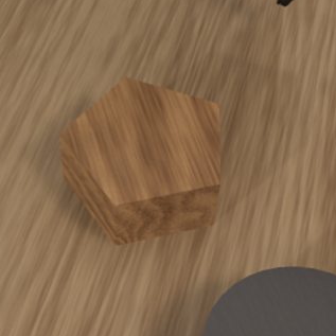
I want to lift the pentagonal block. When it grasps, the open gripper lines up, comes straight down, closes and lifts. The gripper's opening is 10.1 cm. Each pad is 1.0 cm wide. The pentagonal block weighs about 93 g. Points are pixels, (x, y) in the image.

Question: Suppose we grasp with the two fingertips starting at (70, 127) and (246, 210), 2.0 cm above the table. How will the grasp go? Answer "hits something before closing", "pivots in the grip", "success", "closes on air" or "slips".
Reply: success
